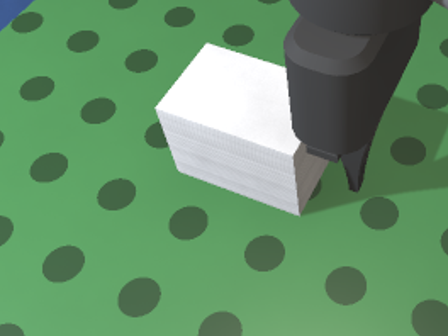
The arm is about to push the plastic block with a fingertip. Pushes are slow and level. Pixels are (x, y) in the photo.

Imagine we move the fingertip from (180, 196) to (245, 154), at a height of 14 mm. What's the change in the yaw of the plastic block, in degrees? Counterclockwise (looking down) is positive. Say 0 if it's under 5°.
0
